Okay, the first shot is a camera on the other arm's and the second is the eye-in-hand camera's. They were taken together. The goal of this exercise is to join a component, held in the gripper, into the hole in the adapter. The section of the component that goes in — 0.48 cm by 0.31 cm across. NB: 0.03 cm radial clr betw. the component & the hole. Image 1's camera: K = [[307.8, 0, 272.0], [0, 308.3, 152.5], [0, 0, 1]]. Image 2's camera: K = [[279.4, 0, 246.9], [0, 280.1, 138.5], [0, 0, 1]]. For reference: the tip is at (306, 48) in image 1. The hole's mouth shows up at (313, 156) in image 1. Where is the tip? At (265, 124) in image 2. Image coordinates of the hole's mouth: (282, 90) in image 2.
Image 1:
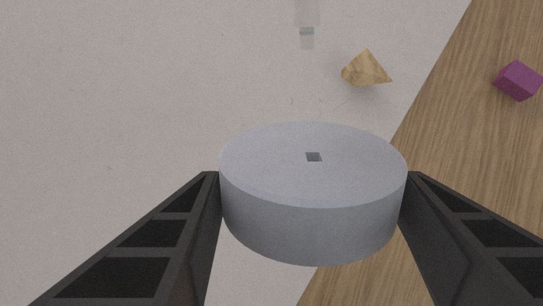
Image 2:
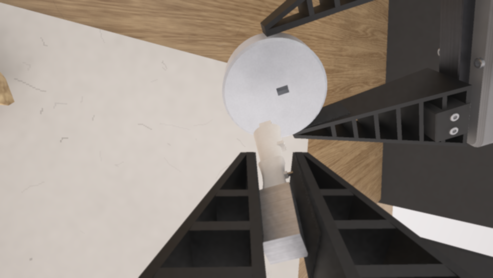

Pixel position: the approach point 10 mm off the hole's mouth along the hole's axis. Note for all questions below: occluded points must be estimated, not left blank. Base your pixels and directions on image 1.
(315, 119)

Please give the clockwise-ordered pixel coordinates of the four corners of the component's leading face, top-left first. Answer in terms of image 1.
(299, 48), (311, 47), (314, 49), (301, 49)

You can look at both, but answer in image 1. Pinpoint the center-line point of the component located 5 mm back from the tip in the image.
(306, 27)

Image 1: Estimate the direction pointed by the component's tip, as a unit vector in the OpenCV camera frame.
[0.06, 0.91, 0.41]

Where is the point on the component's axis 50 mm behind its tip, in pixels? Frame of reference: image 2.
(281, 229)

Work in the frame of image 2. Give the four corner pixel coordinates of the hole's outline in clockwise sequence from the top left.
(276, 88), (287, 84), (289, 92), (278, 95)

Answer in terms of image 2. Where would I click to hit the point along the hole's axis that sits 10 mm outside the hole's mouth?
(285, 98)

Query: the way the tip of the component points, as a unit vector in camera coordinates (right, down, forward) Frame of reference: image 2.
[-0.02, -0.55, 0.84]

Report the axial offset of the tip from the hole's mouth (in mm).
25 mm

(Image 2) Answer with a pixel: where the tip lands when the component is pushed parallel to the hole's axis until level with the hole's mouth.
(261, 100)

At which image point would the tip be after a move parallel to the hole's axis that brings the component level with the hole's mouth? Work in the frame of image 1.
(302, 140)

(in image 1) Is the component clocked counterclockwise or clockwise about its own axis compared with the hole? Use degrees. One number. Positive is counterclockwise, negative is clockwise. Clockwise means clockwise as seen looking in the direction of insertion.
1

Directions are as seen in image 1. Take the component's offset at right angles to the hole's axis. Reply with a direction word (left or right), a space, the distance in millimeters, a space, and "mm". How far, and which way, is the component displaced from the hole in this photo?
left 3 mm

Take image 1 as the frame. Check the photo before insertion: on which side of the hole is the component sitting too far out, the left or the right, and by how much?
The left, 3 mm

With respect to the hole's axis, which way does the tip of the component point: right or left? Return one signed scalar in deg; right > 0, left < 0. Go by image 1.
4

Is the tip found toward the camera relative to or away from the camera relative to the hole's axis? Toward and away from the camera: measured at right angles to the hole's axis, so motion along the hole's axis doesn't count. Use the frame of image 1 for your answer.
Away

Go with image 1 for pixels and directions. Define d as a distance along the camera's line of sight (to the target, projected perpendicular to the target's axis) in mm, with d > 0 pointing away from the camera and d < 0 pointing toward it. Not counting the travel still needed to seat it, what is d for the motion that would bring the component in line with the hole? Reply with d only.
-10

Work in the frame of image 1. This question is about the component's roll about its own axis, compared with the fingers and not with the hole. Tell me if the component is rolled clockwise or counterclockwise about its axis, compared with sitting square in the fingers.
Counterclockwise
